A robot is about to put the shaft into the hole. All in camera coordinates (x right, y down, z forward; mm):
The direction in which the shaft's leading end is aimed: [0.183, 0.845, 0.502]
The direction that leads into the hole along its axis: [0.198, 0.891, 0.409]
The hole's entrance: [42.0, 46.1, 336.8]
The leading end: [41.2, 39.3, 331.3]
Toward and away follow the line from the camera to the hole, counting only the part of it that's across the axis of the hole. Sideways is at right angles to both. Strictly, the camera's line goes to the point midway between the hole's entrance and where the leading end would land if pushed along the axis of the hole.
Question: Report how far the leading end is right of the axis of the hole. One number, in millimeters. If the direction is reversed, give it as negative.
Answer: +1.0
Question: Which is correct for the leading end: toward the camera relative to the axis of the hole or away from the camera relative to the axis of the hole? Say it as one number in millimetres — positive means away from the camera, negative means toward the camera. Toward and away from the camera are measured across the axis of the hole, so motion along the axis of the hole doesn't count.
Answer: -2.1
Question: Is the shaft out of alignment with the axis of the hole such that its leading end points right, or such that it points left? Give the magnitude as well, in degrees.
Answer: Left, 1°
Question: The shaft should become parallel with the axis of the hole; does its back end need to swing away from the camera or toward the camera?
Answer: Away
